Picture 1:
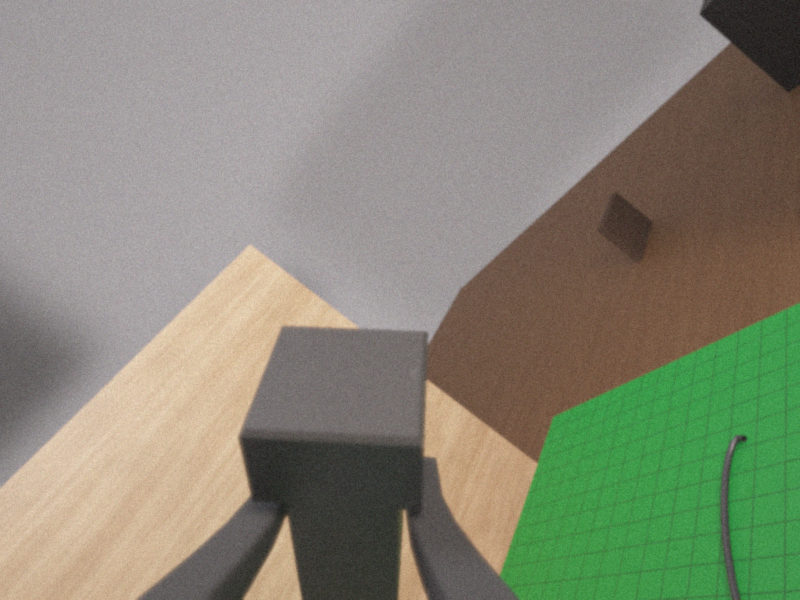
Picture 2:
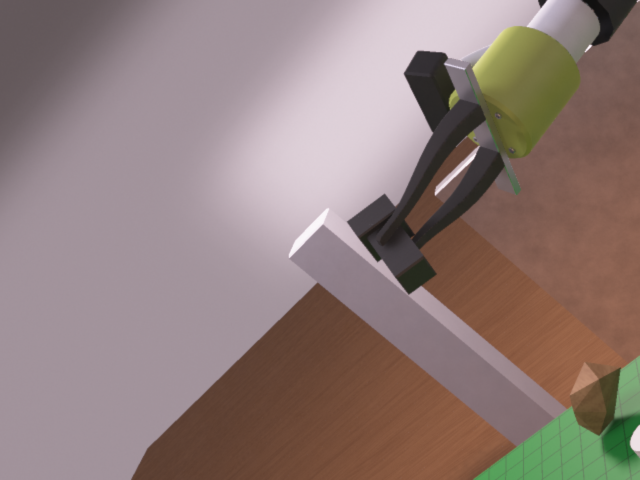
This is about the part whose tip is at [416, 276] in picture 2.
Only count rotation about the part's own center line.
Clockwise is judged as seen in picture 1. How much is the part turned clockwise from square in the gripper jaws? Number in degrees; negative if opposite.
4.2
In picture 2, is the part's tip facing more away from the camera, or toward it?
Toward
